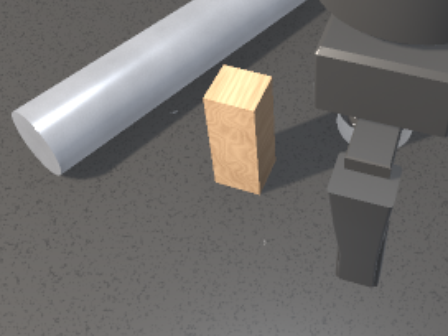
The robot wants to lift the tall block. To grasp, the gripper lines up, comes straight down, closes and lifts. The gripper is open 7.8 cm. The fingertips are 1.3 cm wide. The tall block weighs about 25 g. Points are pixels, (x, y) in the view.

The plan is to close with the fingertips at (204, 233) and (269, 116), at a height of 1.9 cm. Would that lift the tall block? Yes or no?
Yes
